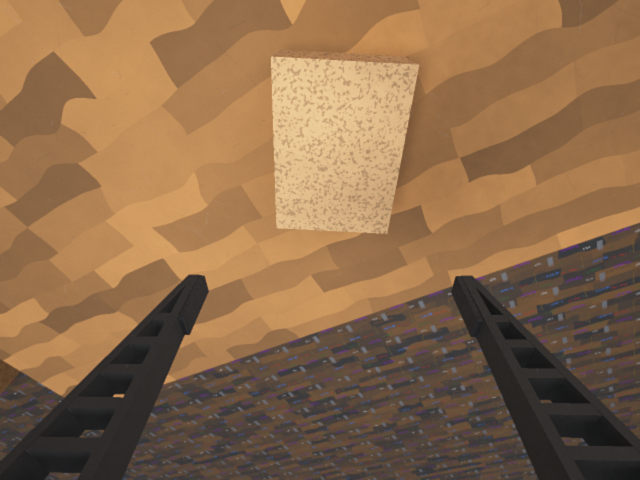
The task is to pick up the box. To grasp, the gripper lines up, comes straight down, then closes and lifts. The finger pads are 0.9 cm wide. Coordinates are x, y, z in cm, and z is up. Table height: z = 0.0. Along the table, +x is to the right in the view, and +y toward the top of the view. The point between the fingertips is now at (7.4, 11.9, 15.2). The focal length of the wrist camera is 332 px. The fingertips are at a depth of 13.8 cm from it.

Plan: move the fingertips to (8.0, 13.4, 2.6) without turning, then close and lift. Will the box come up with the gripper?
Yes.

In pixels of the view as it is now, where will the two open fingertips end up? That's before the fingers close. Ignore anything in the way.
(265, 149) and (410, 148)

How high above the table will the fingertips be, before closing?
2.6 cm
